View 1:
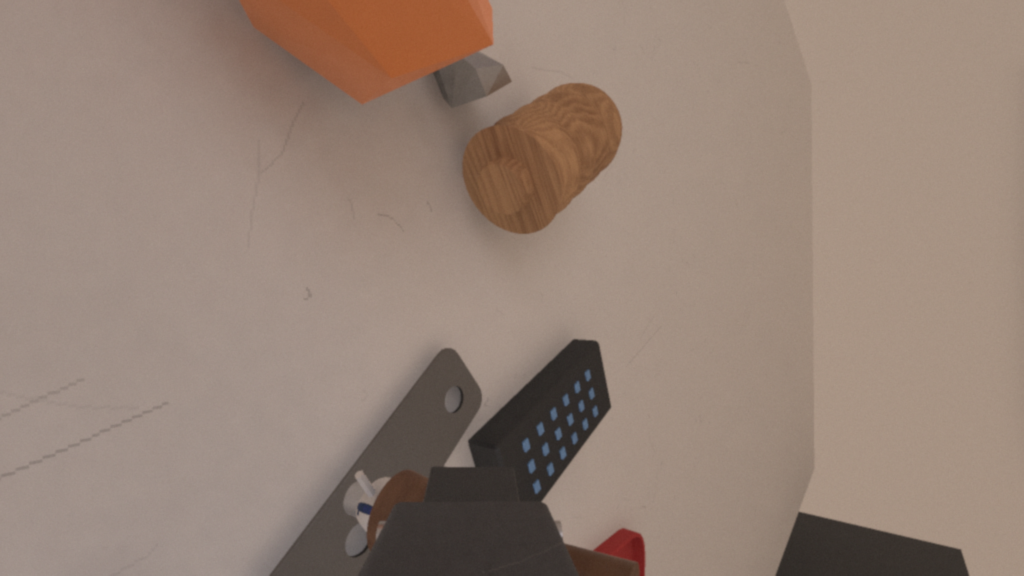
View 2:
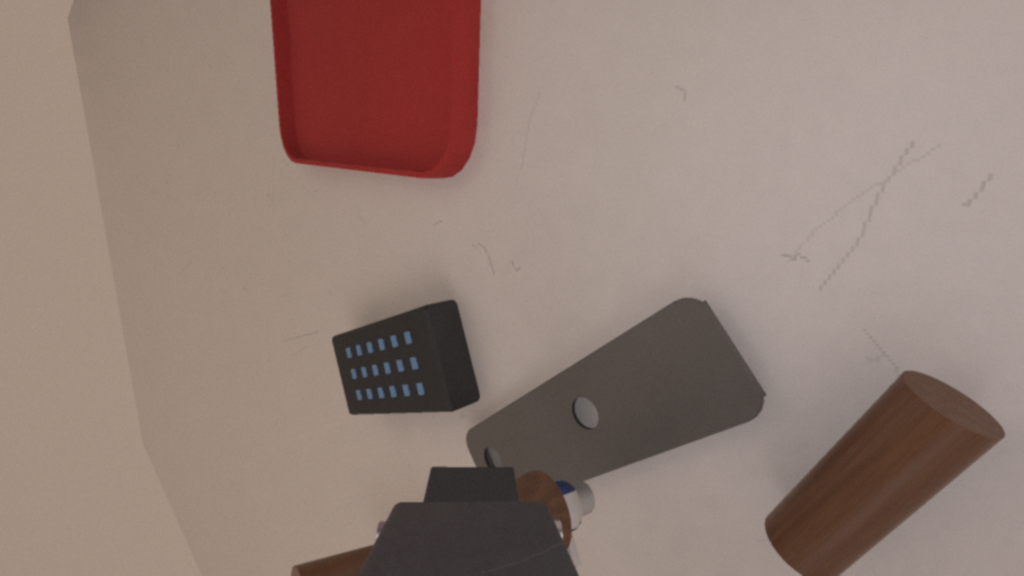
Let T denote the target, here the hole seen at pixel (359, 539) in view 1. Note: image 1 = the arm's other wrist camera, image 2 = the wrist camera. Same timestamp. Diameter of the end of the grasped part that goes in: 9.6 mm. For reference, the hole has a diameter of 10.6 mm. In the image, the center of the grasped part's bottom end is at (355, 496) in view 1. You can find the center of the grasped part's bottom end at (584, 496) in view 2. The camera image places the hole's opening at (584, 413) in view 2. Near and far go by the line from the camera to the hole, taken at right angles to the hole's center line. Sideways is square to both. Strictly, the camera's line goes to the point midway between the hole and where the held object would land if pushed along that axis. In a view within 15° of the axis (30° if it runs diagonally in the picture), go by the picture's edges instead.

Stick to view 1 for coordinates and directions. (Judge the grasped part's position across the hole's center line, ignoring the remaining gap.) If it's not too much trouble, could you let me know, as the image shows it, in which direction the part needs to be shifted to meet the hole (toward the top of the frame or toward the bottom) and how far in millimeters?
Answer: Toward the bottom of the frame, 9.8 mm
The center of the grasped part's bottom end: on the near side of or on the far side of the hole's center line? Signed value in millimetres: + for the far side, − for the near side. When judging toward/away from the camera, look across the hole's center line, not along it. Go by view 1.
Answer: -19.6
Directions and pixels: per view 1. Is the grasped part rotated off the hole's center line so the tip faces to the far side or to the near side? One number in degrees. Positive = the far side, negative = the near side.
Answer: -10.6
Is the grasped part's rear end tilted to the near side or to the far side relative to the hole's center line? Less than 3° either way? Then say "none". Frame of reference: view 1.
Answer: far side
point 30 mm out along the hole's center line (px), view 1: (424, 571)
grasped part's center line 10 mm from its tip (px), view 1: (381, 506)
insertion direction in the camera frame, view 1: [-0.80, 0.01, 0.60]
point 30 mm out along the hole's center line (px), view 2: (519, 448)
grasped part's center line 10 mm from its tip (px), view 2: (559, 506)
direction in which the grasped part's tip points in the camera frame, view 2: [0.81, -0.03, 0.58]
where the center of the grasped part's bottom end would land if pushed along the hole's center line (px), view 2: (606, 480)
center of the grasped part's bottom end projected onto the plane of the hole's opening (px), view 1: (332, 487)
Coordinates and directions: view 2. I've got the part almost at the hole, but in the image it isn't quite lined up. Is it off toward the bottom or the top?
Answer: bottom
